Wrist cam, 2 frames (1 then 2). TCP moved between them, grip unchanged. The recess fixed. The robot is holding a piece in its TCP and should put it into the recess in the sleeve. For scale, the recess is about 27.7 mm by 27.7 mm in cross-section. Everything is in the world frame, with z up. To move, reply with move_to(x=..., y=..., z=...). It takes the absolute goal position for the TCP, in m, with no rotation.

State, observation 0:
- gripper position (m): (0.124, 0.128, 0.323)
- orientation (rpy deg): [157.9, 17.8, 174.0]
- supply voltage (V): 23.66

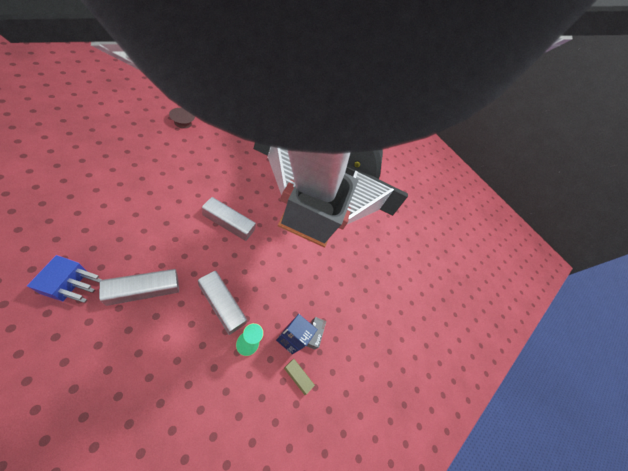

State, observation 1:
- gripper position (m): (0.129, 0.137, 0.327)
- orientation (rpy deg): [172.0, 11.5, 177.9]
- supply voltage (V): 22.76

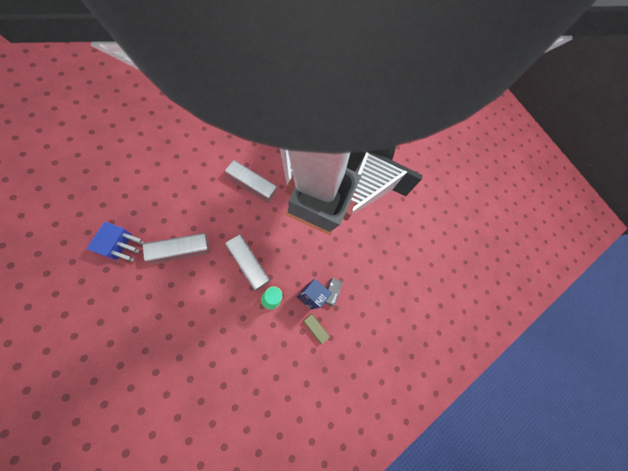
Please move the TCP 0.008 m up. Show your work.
Now at (0.129, 0.137, 0.327)
Move by (0.000, 0.000, 0.008)
x: 0.129 + 0.000 = 0.129
y: 0.137 + 0.000 = 0.137
z: 0.327 + 0.008 = 0.335
Answer: move_to(x=0.129, y=0.137, z=0.335)
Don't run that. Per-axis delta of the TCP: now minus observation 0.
(0.005, 0.009, 0.004)
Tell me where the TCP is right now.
(0.129, 0.137, 0.327)
